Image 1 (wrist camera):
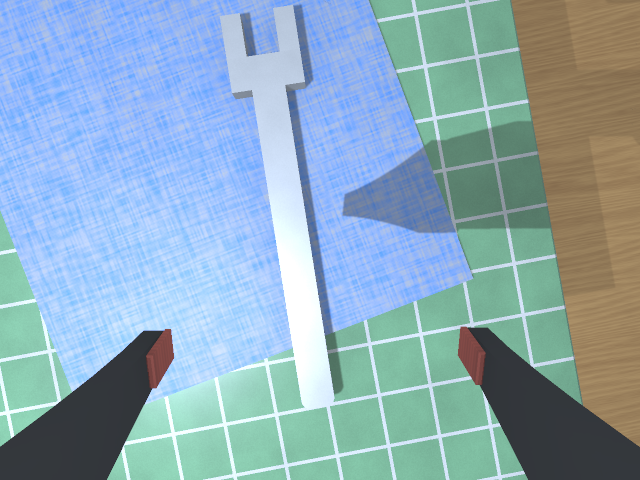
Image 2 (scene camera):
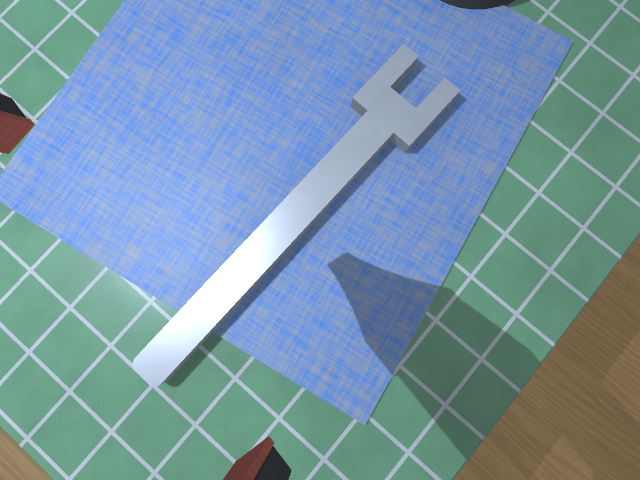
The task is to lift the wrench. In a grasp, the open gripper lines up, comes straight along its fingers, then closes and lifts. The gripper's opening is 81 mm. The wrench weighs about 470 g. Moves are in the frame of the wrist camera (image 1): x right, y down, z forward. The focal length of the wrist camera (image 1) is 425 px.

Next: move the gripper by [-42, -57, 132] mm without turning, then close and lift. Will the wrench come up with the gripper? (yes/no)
yes
